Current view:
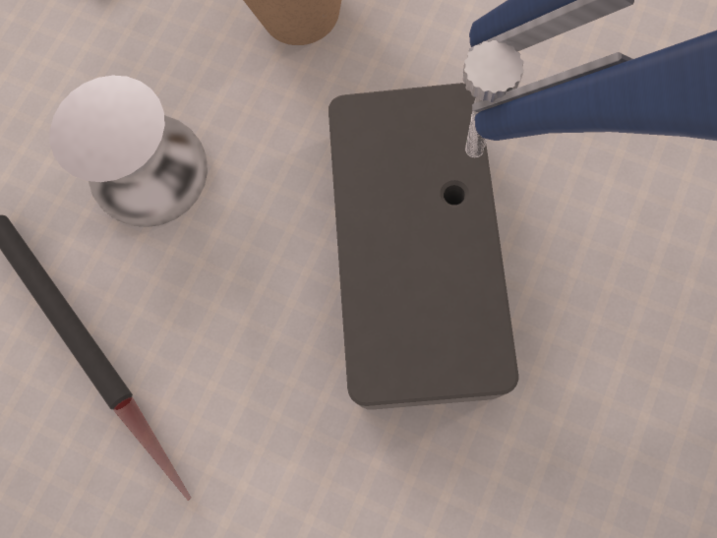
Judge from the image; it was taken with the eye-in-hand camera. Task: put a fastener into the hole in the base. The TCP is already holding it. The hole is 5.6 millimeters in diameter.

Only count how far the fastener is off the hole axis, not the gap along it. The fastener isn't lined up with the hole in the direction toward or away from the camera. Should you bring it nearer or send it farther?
Farther
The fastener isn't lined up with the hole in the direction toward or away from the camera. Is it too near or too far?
Too near
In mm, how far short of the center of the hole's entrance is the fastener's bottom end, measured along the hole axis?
31 mm
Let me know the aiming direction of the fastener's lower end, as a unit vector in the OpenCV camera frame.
[0.06, 0.25, 0.97]
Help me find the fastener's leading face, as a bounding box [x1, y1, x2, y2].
[464, 140, 484, 158]
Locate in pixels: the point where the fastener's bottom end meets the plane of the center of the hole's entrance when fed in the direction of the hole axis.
(462, 203)
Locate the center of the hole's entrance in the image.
(454, 193)
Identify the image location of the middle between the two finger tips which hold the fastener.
(481, 83)
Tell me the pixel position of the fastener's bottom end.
(474, 149)
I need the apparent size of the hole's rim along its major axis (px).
22
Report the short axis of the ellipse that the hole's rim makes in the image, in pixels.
20
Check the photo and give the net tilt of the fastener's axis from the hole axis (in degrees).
0
